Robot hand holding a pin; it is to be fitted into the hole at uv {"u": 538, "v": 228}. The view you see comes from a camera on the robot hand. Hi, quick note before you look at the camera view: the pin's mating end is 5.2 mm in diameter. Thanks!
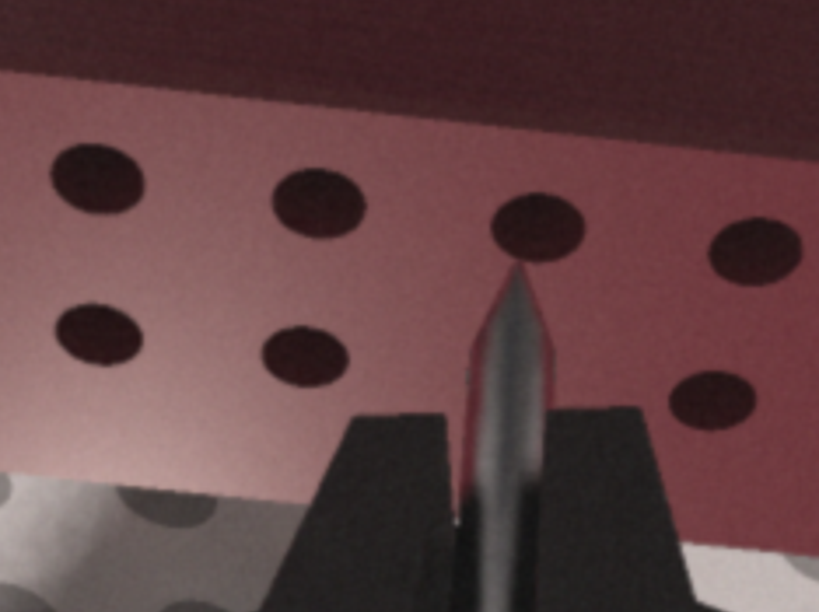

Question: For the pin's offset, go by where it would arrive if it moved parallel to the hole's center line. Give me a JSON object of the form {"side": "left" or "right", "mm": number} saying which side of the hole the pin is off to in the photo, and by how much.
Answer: {"side": "left", "mm": 1.2}
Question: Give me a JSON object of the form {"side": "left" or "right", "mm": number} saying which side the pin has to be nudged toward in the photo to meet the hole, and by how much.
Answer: {"side": "right", "mm": 1.2}
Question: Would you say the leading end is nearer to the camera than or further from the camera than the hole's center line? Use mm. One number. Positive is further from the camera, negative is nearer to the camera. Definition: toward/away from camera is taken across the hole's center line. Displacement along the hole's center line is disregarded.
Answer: -5.7
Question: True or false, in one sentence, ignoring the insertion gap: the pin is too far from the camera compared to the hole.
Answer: False, it is not too far from the camera.
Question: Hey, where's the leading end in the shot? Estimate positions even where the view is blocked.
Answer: [518, 265]
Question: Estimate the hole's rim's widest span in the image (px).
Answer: 96 px
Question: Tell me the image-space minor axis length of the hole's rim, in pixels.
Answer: 71 px
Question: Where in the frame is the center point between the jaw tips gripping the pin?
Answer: [501, 506]
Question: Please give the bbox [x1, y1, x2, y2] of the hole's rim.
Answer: [490, 192, 585, 263]
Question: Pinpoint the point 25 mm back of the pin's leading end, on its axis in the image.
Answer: [499, 587]
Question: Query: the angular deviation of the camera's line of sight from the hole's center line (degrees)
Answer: 42.0 degrees
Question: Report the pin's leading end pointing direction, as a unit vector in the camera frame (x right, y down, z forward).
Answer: [0.07, -0.67, 0.74]
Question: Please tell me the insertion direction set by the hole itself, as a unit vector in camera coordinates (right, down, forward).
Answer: [0.04, -0.67, 0.74]
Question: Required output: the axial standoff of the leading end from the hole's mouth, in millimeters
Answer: 9.8 mm
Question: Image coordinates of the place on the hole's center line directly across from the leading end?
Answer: [536, 331]
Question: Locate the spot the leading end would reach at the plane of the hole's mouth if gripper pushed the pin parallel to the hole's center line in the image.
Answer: [520, 163]
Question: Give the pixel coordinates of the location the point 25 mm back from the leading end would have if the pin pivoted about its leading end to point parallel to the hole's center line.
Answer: [510, 586]
